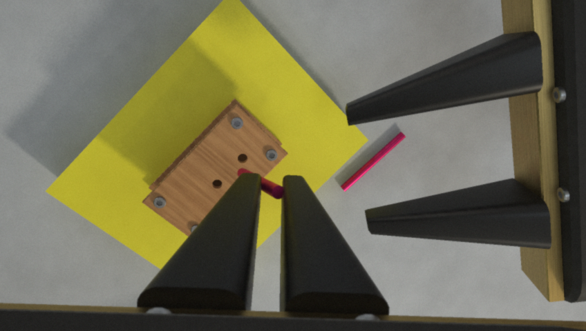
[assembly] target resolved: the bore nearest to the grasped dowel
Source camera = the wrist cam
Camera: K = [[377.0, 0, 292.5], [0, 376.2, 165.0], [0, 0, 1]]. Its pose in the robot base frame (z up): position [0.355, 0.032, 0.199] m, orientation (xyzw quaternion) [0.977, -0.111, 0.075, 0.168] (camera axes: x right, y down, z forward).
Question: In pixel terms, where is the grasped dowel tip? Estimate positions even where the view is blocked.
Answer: [242, 173]
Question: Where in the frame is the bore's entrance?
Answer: [242, 158]
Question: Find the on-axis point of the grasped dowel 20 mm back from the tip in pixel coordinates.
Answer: [254, 179]
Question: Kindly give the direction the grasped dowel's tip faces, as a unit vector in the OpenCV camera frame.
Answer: [-0.36, -0.11, 0.93]
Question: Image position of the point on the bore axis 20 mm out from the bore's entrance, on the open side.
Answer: [245, 173]
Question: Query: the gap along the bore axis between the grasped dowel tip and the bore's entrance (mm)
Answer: 11.5
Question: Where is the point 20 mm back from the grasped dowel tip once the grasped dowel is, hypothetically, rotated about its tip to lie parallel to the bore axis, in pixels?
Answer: [245, 190]
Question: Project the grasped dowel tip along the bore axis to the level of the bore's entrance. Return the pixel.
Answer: [240, 164]
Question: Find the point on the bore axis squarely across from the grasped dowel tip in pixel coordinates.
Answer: [244, 166]
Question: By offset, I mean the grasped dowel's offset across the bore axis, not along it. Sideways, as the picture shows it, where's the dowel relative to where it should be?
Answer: Too far left
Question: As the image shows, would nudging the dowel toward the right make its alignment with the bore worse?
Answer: No
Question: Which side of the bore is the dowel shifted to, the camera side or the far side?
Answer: The far side, 2.7 mm.
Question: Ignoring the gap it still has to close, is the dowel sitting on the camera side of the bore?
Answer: No
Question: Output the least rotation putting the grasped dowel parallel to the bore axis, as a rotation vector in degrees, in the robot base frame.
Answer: [9, -13, 0]
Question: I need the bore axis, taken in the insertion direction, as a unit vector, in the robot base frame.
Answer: [0.00, 0.00, -1.00]
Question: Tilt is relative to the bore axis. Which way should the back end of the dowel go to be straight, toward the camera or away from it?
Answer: Away from the camera, by 10°.
